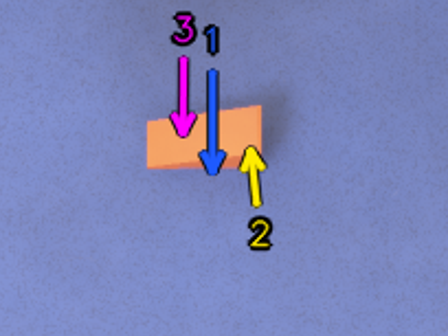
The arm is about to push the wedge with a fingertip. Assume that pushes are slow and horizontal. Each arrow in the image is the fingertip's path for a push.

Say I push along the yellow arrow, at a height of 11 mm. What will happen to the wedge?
It slides, and turns counterclockwise by about 25° (seen from above).
